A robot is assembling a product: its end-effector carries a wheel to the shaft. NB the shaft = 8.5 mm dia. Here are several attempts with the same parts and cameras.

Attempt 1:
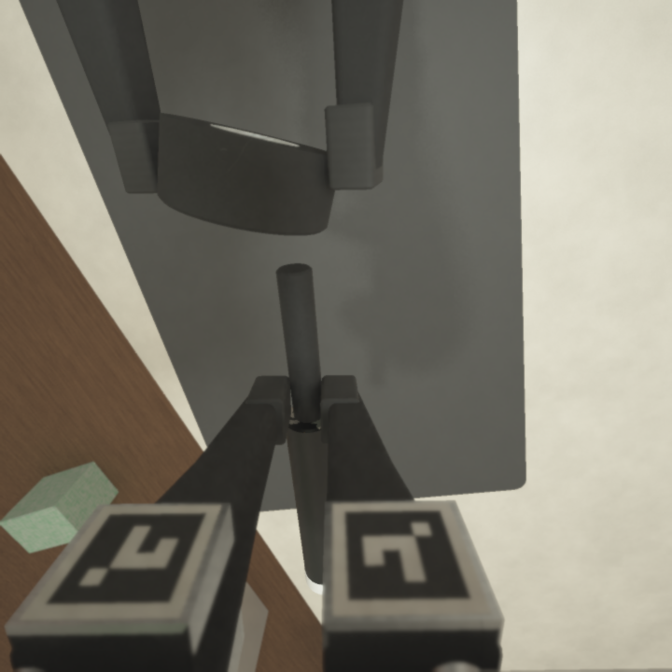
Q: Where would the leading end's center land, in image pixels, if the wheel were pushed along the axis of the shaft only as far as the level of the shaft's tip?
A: (254, 263)

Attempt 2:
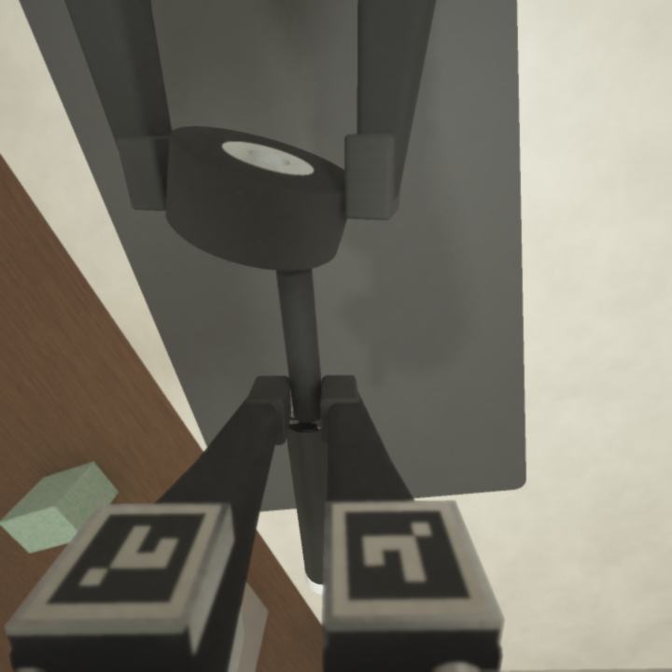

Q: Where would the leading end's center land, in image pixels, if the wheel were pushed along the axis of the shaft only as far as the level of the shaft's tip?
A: (261, 267)

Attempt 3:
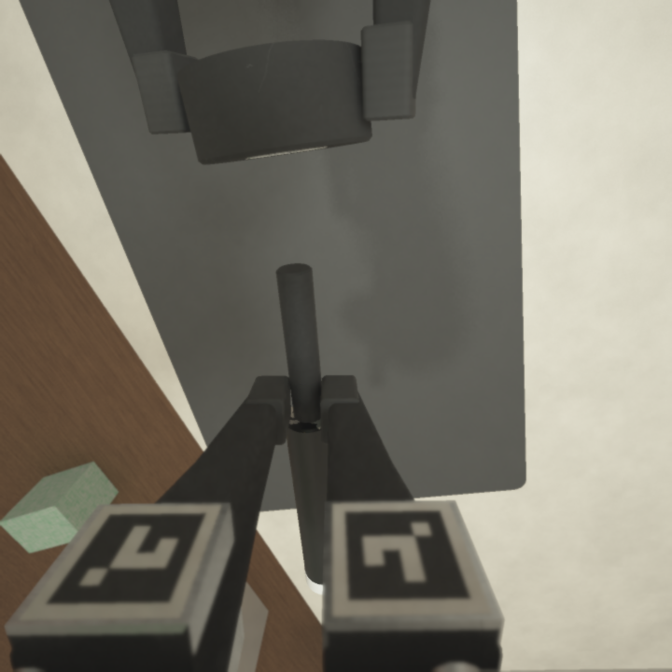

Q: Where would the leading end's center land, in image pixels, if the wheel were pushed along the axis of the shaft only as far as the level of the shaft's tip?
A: (297, 259)

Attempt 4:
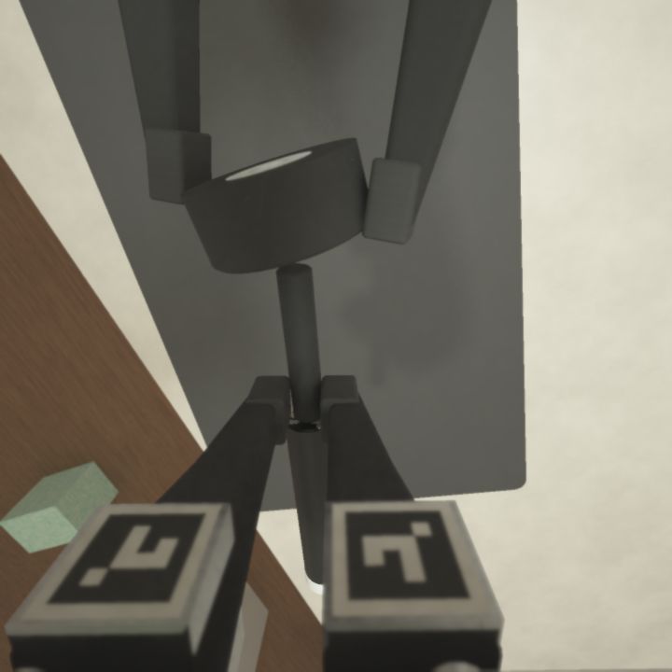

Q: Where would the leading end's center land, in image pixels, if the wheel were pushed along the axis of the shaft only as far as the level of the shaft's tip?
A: (295, 266)

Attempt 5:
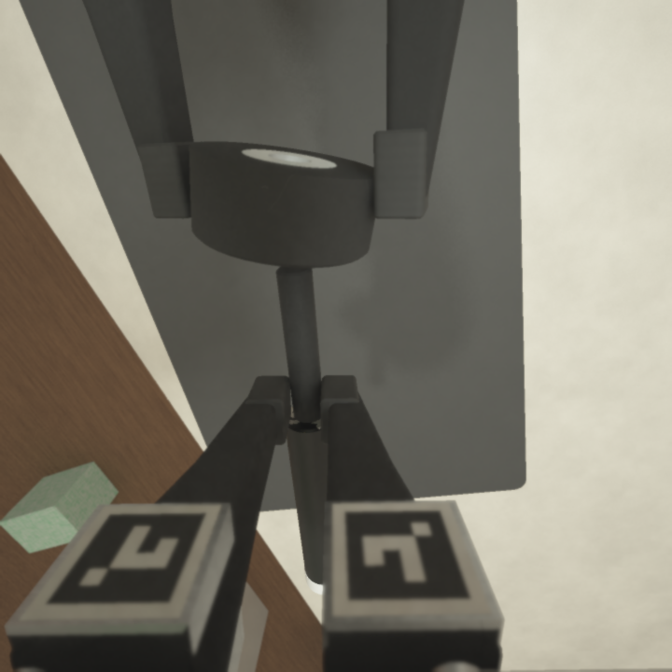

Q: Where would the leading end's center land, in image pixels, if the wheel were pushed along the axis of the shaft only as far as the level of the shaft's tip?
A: (287, 271)

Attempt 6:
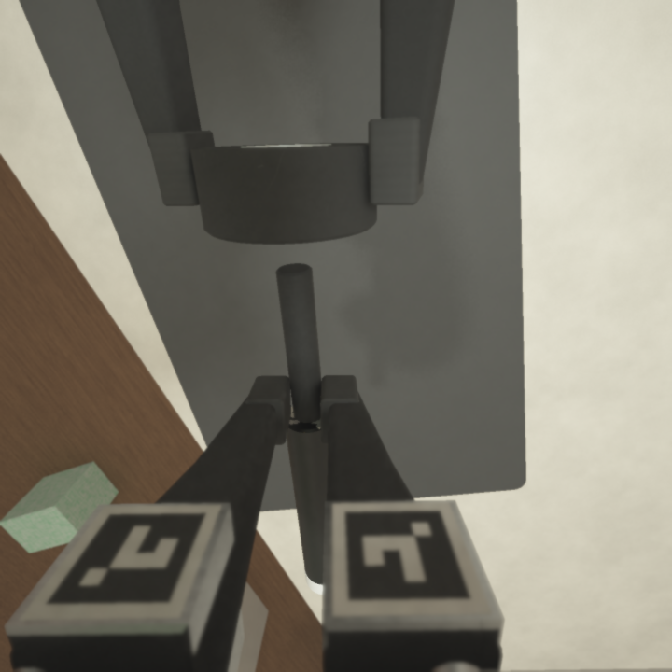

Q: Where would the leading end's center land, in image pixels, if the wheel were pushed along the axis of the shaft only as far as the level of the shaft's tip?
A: (295, 266)

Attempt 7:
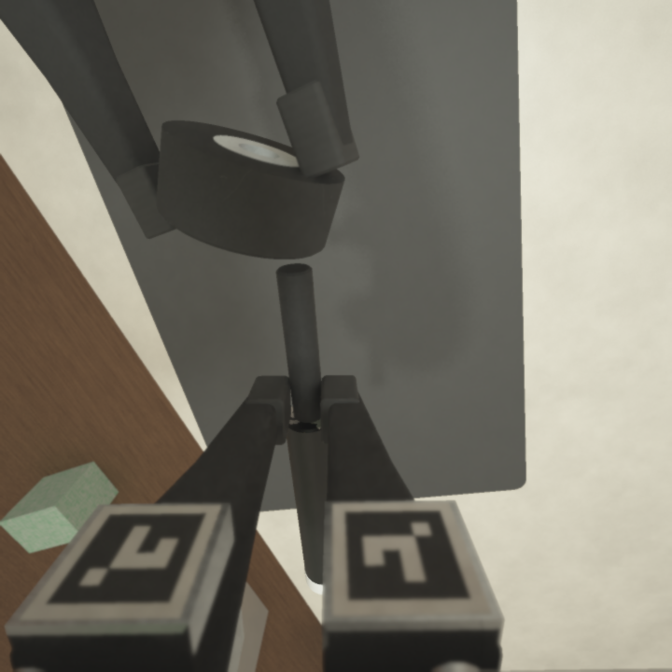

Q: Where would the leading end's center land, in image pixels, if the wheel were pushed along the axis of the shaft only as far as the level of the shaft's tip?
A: (252, 265)

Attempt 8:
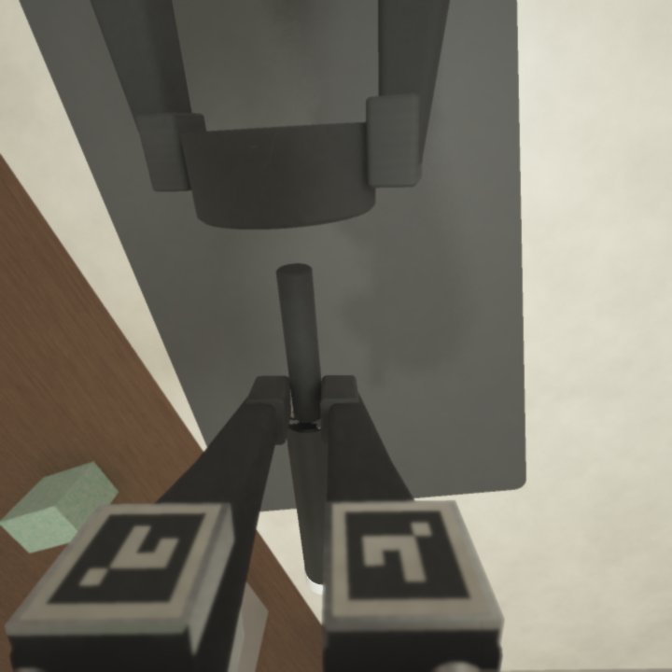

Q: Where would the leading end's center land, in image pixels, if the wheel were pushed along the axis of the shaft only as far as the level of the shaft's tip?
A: (293, 268)
